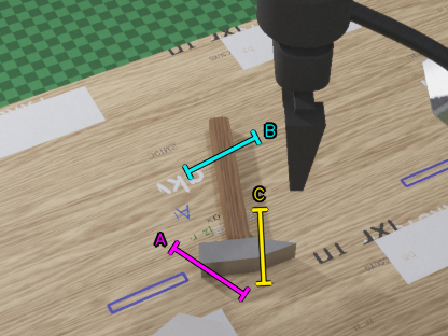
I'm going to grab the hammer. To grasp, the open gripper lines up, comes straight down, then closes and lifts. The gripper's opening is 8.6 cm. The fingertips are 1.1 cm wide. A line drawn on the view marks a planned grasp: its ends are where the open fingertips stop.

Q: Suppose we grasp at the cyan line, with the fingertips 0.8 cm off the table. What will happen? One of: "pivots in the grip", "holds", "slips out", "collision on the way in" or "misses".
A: pivots in the grip
